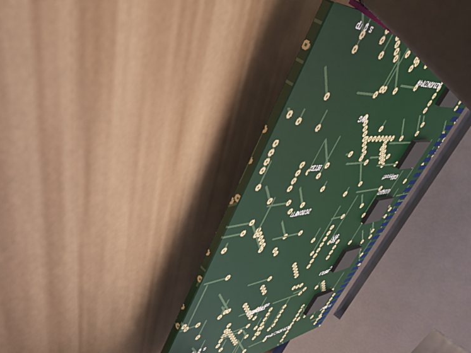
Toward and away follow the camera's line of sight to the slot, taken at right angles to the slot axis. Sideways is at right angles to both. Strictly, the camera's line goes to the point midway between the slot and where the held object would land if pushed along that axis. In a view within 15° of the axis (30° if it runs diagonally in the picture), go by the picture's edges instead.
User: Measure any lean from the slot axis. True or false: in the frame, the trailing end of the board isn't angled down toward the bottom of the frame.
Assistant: True
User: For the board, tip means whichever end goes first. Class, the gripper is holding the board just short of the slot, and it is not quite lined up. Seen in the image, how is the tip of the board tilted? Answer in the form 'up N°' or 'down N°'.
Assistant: down 7°
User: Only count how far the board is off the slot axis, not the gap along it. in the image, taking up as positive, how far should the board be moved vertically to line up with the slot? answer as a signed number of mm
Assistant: -2.6 mm
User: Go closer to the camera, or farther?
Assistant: Farther.
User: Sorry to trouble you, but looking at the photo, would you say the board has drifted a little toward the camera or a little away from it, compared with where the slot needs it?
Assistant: toward
